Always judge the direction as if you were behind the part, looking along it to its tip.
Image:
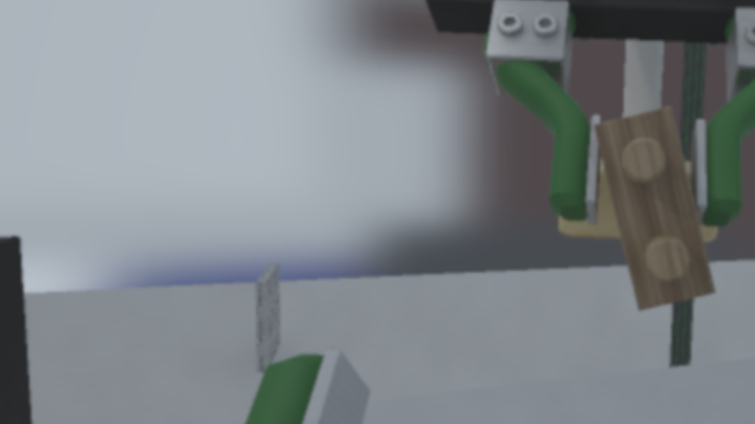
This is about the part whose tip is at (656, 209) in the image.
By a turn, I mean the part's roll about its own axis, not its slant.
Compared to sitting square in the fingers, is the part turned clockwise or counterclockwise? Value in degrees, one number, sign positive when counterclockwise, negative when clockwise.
-16
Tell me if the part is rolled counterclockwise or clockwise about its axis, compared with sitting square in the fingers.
Clockwise
